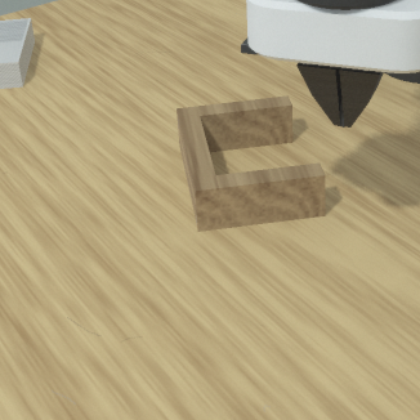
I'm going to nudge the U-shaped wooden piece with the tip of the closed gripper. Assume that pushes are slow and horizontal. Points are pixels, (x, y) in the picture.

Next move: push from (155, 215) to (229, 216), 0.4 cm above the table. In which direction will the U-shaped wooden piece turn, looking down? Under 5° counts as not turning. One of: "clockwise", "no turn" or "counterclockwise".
counterclockwise
